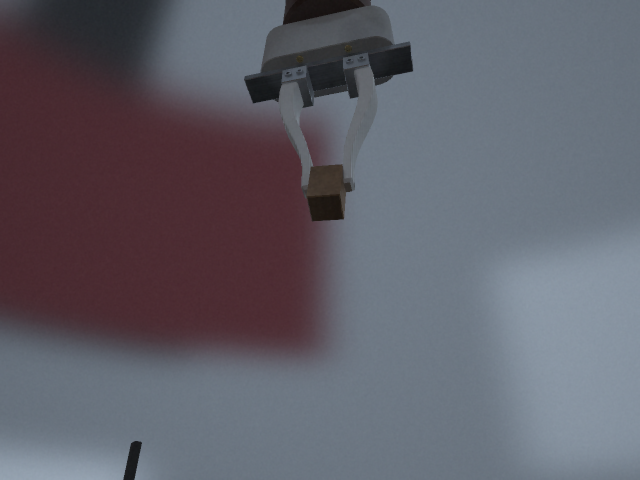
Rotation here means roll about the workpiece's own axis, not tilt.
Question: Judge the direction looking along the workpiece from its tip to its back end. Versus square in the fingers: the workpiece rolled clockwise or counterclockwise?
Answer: clockwise
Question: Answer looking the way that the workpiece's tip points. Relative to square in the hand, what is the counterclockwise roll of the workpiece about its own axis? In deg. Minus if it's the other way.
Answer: 4.2
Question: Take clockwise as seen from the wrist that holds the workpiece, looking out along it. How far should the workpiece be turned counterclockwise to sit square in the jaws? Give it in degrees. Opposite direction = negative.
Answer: -4.2
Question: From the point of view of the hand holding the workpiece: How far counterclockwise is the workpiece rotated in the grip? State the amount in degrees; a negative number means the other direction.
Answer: 4.2
